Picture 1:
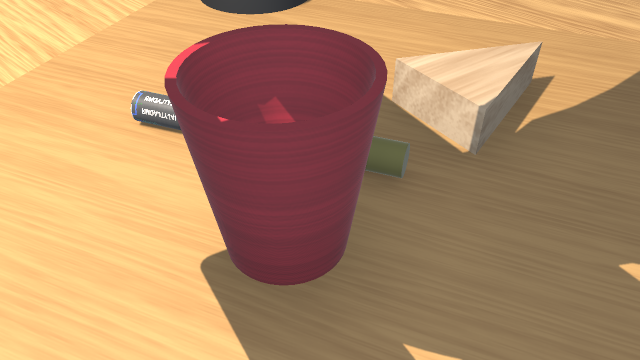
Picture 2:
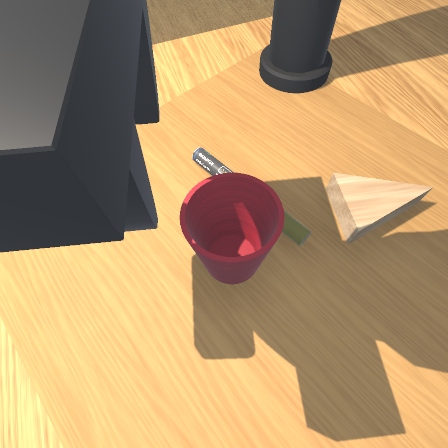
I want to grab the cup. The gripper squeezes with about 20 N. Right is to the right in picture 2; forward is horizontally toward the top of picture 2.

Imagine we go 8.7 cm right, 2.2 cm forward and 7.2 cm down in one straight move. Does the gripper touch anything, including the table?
Yes
